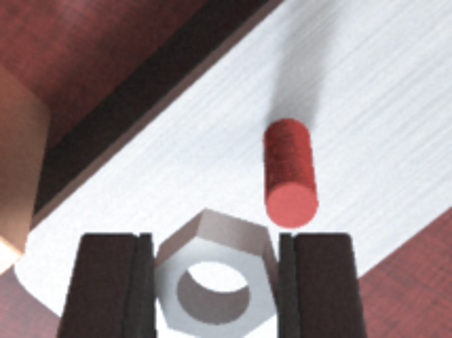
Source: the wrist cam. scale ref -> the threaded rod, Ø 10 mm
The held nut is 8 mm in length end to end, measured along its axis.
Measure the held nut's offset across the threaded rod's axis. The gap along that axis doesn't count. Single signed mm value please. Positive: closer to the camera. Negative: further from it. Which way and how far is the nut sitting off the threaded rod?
14.5
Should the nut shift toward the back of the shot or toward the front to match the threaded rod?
Toward the back
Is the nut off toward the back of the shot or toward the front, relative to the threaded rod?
Toward the front
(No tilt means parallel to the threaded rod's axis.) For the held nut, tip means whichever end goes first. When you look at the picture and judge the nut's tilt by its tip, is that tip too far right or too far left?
The tip is too far right.
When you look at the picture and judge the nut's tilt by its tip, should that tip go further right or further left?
The tip should go further left.
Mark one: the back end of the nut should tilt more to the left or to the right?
right
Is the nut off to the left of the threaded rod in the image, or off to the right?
It's off to the left.
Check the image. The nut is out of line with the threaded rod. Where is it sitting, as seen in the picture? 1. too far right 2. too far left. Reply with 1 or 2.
2
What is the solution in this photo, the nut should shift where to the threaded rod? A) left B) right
B
